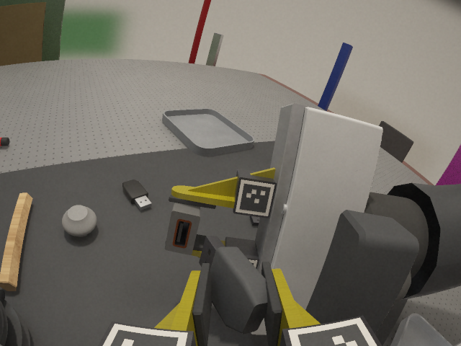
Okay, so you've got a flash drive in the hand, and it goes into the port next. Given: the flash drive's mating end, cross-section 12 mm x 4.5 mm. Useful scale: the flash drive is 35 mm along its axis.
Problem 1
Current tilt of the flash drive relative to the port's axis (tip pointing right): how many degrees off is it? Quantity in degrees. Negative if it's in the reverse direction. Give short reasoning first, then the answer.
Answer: Tip at [207, 249]
30 mm back along its center line: [247, 306]
If it were straight, that would be at [212, 307]
The difference has a component of 36.3 px right
At about 3.74 px/mm, that's 36.3 / 3.74 = 9.7 mm
Its rear end leans asin(9.7 / 30) = 19° that way, so its tip points left
Final answer: -19
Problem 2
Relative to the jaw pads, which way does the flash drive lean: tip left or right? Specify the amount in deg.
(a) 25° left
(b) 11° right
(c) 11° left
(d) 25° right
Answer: a
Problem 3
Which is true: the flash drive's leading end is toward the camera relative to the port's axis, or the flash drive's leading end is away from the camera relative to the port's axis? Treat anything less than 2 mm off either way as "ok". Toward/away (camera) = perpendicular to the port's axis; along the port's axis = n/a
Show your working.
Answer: Tip at [207, 249], port at [181, 234]
Gap along the axis ≈ 19.5 mm
Pushed straight in, it lands at [206, 226]
Its miss has a component of 8.7 px toward the camera
Scale that way ≈ 2.02 px/mm
Offset = 8.7 / 2.02 = 4.3 mm
Final answer: toward
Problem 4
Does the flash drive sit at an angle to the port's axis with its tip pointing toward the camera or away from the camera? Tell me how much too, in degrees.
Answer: 4° toward
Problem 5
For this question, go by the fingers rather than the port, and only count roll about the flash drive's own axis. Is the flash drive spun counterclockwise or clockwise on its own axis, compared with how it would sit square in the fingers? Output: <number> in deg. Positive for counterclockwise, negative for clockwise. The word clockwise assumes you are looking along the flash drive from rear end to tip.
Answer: -19
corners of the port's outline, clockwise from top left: [179, 220], [189, 223], [184, 246], [174, 244]
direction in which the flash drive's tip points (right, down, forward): [-0.43, -0.29, 0.86]
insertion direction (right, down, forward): [-0.12, -0.22, 0.97]
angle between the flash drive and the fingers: 27°
